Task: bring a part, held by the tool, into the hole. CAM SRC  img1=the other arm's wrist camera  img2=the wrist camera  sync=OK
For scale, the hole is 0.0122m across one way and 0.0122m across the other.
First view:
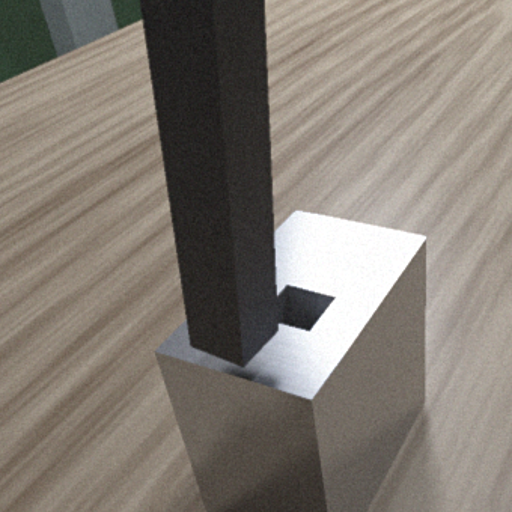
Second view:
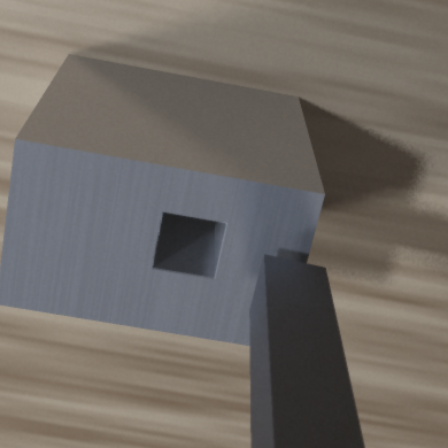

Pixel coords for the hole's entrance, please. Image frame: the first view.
(297, 307)
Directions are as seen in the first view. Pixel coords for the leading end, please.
(235, 340)
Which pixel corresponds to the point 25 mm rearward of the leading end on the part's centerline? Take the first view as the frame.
(224, 227)
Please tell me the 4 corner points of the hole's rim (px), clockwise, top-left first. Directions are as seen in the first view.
(287, 284), (336, 297), (309, 331), (258, 317)
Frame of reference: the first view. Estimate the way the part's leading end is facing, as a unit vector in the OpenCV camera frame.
[-0.05, 0.78, 0.62]
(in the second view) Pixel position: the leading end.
(287, 288)
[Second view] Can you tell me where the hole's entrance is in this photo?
(189, 246)
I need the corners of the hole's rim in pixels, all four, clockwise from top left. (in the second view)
(163, 212), (226, 223), (214, 278), (152, 268)
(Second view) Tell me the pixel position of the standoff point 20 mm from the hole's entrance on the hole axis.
(184, 304)
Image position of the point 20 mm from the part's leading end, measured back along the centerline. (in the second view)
(293, 343)
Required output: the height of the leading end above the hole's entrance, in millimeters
5.7 mm
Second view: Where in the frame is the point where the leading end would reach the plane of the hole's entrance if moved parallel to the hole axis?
(285, 272)
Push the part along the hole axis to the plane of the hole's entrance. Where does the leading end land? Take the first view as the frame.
(240, 362)
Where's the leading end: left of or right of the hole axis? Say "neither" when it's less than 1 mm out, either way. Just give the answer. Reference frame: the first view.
left
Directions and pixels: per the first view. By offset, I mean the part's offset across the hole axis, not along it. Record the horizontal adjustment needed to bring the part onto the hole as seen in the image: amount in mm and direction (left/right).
13.4 mm right
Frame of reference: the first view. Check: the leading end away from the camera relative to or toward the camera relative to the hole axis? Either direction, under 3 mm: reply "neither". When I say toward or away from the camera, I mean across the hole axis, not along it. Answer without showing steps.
toward
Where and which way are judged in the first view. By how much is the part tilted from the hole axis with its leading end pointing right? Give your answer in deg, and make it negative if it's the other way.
-5
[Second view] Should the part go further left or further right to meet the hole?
left
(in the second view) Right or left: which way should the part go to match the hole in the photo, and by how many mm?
Left, 18.4 mm
